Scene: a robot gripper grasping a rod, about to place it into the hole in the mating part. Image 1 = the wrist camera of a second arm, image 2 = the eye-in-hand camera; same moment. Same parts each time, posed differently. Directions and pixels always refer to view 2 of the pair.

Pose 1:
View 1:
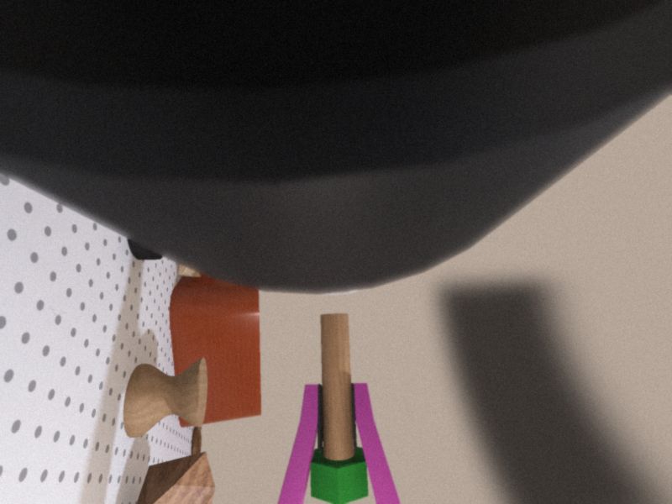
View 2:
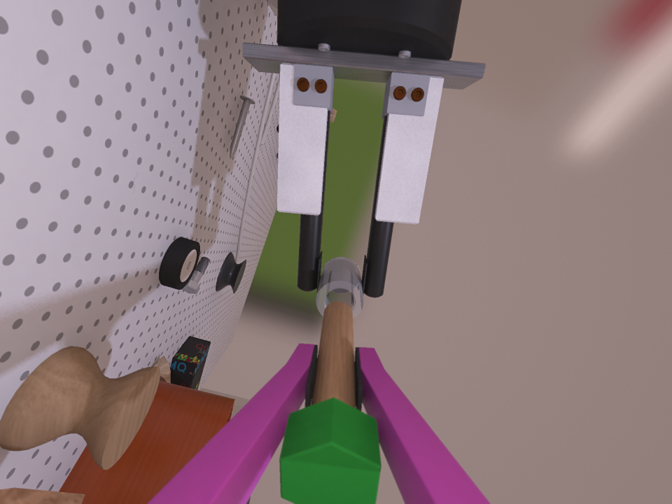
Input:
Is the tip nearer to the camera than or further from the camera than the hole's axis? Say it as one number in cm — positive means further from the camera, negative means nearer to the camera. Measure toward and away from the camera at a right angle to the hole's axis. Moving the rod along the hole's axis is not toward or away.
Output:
0.01
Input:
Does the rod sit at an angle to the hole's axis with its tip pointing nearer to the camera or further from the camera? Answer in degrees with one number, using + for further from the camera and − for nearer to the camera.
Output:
0
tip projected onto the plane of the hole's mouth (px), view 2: (338, 302)
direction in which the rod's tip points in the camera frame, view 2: [0.04, -0.35, 0.94]
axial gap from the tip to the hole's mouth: 1.18 cm

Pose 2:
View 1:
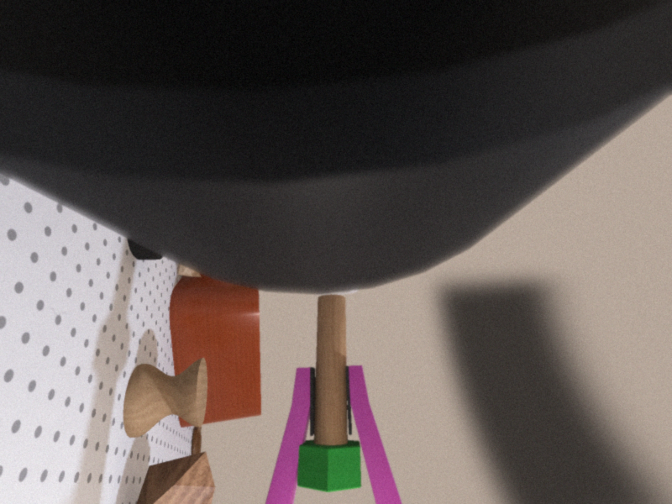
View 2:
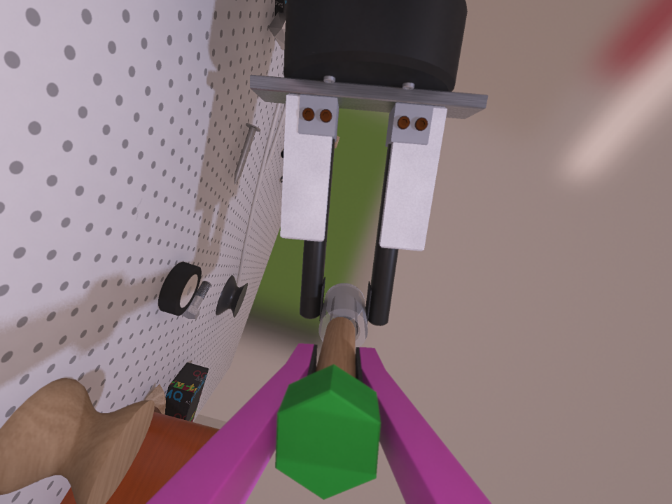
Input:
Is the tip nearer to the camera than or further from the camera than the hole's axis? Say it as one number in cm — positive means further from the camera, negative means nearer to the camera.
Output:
-0.22
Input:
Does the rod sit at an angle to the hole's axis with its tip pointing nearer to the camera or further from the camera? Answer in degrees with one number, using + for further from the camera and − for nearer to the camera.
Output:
10
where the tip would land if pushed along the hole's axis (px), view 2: (340, 327)
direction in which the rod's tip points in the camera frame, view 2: [0.06, -0.09, 0.99]
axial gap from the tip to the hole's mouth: 0.38 cm

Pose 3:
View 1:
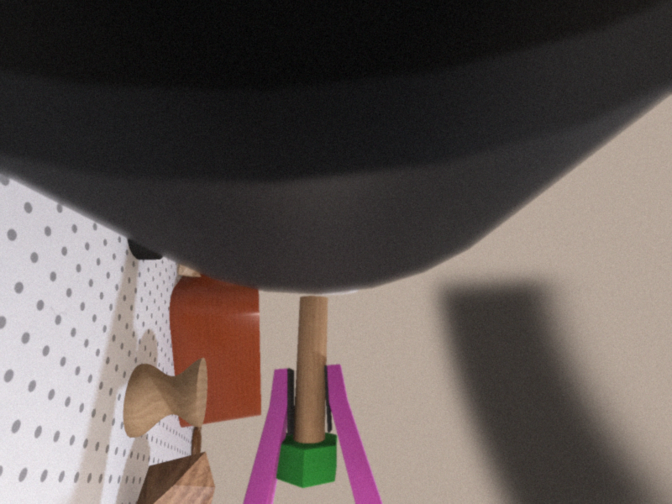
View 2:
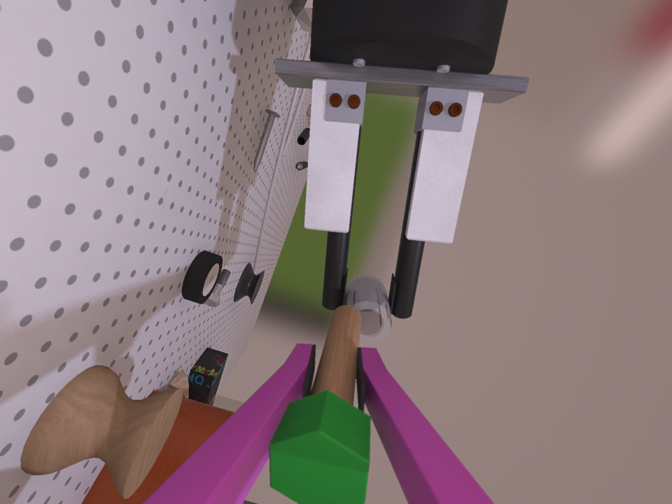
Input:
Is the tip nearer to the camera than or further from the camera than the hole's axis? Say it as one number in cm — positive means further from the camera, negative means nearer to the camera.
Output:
-0.46
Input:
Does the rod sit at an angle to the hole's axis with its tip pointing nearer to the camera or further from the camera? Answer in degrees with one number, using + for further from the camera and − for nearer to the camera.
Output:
1
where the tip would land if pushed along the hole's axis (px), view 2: (347, 314)
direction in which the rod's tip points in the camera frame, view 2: [0.13, -0.29, 0.95]
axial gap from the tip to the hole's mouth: 0.33 cm
